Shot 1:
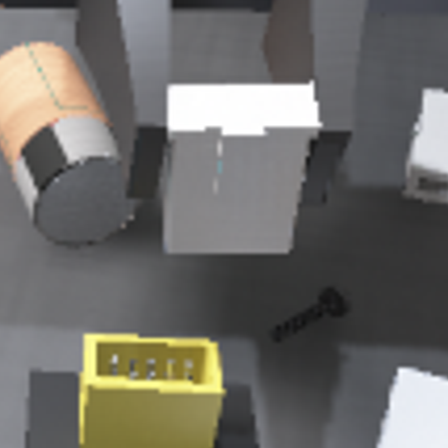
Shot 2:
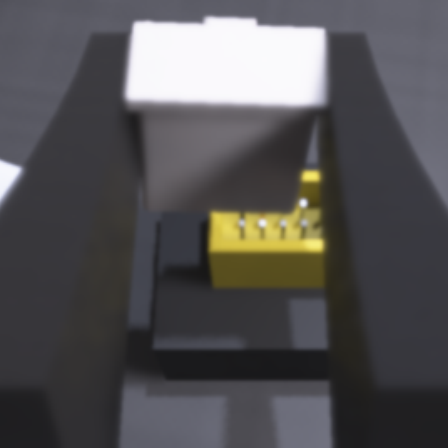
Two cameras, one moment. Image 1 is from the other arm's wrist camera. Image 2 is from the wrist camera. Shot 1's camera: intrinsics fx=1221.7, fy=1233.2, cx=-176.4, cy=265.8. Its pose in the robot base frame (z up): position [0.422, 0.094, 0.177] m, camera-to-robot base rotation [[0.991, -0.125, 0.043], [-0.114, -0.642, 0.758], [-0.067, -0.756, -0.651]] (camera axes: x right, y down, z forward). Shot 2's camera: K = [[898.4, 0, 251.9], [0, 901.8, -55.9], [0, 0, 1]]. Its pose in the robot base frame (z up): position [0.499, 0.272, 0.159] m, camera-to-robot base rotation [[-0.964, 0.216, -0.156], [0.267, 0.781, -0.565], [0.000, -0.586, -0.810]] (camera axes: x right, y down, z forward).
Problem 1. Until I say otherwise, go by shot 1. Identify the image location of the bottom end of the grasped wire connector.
(224, 235)
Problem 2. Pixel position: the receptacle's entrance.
(153, 361)
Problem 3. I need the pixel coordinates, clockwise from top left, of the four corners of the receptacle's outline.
(95, 339), (209, 345), (213, 384), (96, 377)
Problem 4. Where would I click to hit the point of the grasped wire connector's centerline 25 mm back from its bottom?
(240, 105)
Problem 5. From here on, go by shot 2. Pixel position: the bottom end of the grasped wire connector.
(219, 180)
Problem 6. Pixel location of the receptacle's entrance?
(283, 209)
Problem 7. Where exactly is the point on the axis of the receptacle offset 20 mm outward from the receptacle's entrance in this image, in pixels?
(288, 154)
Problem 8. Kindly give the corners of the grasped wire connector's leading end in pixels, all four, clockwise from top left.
(147, 146), (293, 150), (295, 215), (142, 211)
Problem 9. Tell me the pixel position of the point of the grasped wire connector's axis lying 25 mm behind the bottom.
(229, 62)
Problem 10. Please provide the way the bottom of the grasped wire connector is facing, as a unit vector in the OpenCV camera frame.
[-0.06, 0.66, 0.75]
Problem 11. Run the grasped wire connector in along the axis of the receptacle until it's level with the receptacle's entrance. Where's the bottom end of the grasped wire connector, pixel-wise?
(224, 241)
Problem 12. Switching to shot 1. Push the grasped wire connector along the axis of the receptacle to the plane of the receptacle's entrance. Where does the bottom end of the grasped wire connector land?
(204, 344)
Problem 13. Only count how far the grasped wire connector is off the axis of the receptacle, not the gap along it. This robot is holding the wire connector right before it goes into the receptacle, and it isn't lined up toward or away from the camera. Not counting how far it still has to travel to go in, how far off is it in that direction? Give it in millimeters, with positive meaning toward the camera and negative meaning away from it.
-6.0 mm
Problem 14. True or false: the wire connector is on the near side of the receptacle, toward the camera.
False
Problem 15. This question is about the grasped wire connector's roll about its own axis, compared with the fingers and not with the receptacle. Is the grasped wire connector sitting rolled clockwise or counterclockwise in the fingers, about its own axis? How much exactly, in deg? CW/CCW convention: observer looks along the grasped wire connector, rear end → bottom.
0°
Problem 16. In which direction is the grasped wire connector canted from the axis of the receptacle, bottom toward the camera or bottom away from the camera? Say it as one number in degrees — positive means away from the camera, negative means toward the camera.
6
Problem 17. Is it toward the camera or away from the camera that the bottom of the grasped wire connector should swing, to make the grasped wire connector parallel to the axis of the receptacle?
toward
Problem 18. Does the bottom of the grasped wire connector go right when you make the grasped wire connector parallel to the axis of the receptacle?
no
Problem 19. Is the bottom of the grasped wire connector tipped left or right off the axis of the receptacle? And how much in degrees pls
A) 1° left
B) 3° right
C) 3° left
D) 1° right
B
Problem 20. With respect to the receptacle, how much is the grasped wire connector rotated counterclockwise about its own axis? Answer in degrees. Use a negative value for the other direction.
0
